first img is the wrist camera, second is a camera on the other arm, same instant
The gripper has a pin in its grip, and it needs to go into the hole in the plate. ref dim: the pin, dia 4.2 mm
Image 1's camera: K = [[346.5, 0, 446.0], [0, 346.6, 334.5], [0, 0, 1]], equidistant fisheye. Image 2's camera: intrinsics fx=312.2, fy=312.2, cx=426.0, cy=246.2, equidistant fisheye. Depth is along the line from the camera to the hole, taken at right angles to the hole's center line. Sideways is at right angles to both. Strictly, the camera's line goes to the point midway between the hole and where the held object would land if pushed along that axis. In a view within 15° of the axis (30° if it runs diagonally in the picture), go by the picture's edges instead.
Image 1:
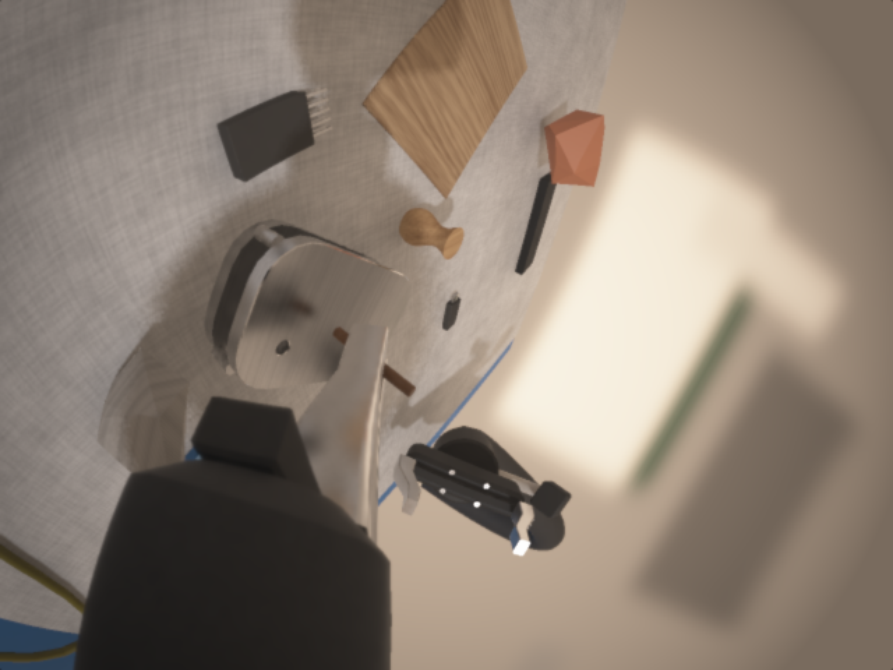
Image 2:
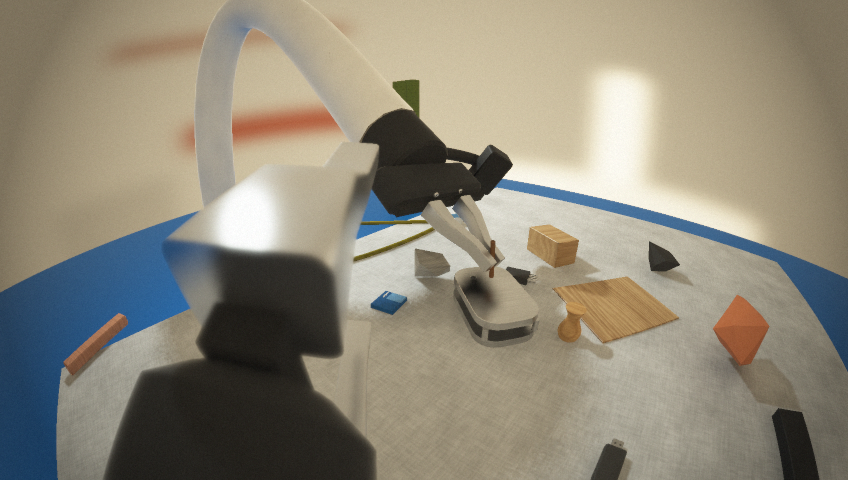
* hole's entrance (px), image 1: (283, 348)
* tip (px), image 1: (336, 331)
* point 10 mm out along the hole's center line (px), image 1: (300, 363)
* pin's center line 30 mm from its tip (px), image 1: (399, 382)
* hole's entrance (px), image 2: (473, 277)
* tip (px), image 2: (491, 277)
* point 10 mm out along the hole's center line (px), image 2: (474, 267)
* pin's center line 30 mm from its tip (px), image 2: (492, 246)
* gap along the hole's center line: 7.1 mm
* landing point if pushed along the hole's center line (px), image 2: (490, 284)
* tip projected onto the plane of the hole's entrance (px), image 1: (323, 321)

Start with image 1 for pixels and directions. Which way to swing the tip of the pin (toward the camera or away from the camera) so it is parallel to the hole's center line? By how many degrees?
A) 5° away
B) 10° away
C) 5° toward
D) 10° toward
A

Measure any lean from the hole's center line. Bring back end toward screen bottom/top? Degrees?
Toward screen top, 3°

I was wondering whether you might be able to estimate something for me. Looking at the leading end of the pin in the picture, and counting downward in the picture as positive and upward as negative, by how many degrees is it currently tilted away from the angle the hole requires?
-3°

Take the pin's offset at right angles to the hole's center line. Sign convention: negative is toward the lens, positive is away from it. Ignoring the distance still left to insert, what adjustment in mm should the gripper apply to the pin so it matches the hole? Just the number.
-9.4

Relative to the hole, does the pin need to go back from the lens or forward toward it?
Forward toward the lens, 9.4 mm.

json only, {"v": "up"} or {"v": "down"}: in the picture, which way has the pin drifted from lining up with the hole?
{"v": "up"}

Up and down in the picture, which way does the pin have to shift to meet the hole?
Down

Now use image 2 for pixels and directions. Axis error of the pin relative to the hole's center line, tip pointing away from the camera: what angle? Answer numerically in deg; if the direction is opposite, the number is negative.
5

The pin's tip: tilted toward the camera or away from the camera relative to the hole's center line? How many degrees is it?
away, 5°
